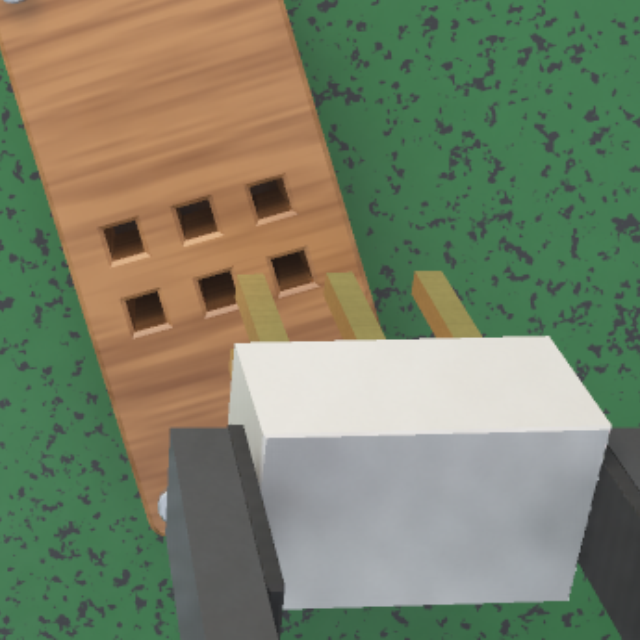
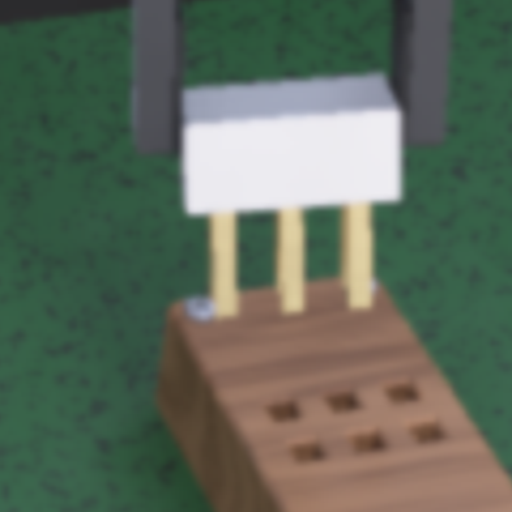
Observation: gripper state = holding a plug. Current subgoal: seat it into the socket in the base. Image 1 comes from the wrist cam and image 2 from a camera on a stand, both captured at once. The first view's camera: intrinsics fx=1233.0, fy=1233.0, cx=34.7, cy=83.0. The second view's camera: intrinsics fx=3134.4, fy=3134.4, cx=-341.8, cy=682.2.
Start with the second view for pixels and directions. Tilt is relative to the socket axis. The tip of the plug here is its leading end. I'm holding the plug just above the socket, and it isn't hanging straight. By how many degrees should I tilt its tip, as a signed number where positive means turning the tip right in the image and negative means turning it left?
-11°

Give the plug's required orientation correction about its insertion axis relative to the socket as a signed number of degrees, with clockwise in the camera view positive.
-18°

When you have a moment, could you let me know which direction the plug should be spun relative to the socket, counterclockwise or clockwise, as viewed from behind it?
Counterclockwise

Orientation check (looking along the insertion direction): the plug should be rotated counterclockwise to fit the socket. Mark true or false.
True

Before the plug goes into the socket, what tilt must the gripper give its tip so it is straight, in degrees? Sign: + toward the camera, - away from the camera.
-18°

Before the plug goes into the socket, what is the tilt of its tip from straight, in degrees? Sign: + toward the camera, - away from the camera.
+18°

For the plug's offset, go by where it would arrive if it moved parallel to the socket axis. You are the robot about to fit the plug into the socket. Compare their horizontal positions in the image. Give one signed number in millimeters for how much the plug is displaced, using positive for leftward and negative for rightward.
+15.8 mm
